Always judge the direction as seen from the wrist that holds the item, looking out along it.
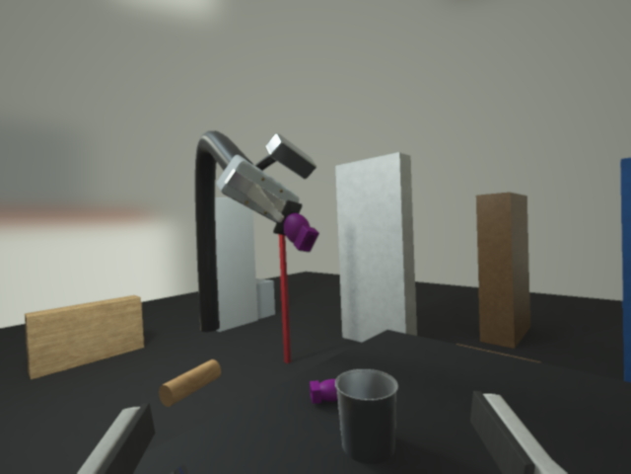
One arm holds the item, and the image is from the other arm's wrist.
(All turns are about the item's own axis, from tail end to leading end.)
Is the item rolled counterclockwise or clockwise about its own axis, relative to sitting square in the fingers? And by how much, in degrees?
clockwise, 14 degrees
